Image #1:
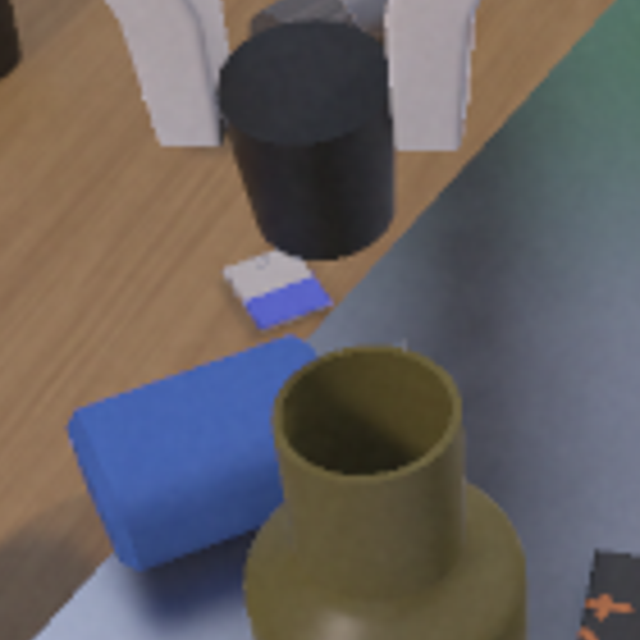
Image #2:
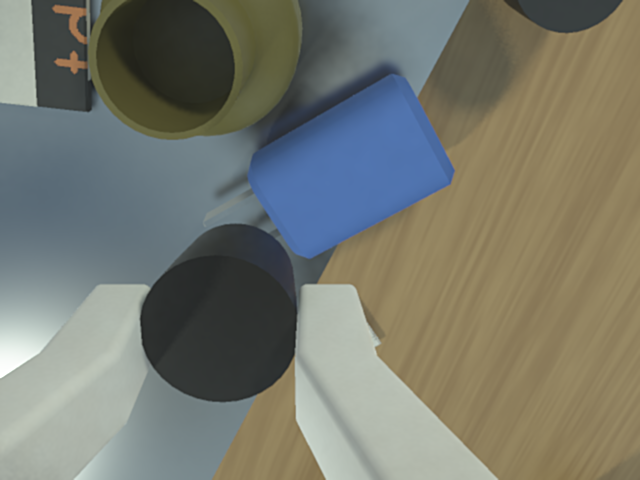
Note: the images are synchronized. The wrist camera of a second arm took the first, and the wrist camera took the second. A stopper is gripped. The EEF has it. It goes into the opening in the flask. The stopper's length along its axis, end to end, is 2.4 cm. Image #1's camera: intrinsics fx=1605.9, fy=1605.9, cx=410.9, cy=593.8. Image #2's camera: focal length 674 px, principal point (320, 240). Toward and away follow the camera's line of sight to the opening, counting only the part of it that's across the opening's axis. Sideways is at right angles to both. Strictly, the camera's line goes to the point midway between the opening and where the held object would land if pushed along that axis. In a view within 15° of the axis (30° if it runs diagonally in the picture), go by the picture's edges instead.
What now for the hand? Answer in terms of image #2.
Tilt the stopper's back end 3 degrees right and 7 degrees farther from the camera, pivoting on its leading end. Move the stopper 28 mm left and 29 mm closer to the camera. Then guide it straight in.
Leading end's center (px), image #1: (325, 207)
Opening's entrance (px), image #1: (366, 411)
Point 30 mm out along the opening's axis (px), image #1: (346, 235)
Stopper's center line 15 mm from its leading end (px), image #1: (312, 131)
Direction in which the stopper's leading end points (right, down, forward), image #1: [0.07, 0.51, 0.86]
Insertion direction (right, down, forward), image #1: [0.06, 0.61, 0.79]
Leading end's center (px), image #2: (237, 277)
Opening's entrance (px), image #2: (165, 65)
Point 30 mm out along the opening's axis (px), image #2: (116, 103)
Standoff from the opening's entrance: 3 mm
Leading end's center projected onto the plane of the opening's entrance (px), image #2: (239, 270)
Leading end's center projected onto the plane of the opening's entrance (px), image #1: (327, 224)

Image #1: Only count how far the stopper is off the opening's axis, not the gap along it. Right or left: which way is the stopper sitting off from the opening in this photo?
left

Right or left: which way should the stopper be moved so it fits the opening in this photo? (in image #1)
right
